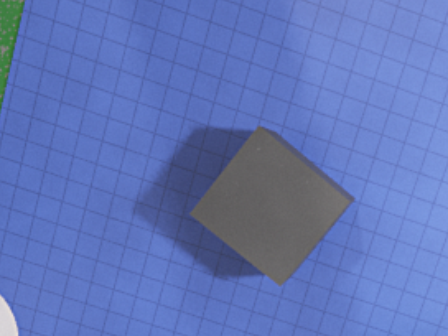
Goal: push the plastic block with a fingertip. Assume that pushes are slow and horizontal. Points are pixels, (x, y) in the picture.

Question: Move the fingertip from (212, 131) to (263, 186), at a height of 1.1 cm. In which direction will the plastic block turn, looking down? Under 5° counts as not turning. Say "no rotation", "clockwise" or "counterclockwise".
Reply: no rotation
